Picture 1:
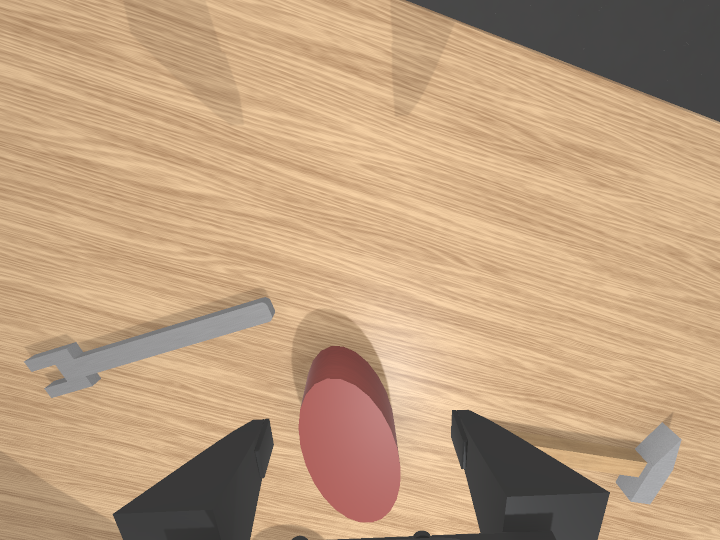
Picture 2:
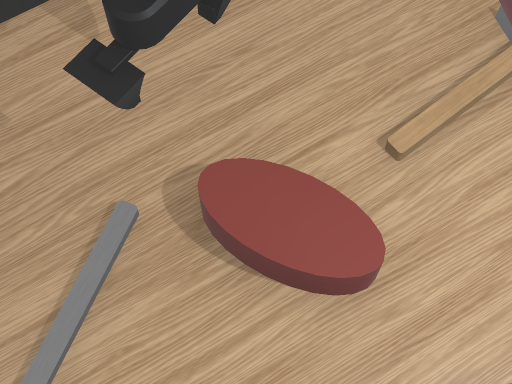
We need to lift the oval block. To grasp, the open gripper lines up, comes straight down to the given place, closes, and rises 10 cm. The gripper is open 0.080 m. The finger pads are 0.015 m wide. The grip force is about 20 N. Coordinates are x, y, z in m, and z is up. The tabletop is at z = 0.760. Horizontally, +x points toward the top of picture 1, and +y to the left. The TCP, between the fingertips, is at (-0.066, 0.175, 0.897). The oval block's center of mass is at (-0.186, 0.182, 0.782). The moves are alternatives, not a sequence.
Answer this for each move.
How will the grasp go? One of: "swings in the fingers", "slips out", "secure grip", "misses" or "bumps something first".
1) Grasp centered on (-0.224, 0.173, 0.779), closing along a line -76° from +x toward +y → secure grip
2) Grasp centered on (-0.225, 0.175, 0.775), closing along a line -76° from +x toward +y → secure grip
